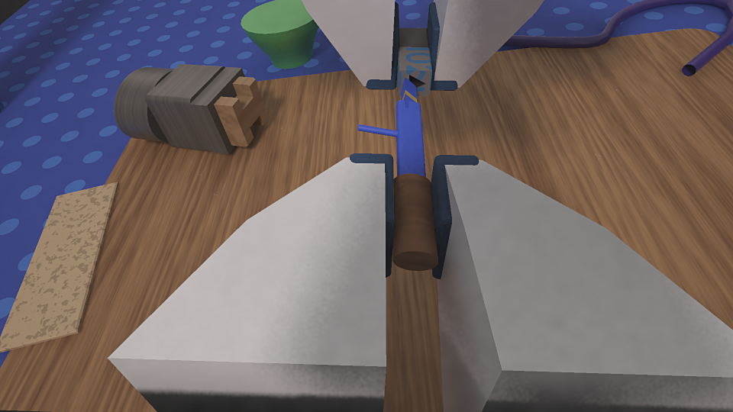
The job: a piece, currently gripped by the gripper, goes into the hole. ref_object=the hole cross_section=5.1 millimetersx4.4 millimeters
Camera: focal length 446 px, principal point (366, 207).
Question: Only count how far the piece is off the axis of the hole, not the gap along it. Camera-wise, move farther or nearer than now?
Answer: Farther

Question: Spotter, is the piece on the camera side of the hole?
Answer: Yes

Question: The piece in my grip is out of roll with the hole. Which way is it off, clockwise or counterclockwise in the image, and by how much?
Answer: Clockwise, by 11°.

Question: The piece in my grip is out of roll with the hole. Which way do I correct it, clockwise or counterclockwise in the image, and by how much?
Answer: Counterclockwise, by 11°.

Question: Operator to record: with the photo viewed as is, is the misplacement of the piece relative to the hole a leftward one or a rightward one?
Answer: Leftward

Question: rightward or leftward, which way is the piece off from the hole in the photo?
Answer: leftward

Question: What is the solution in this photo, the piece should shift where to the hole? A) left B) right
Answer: B
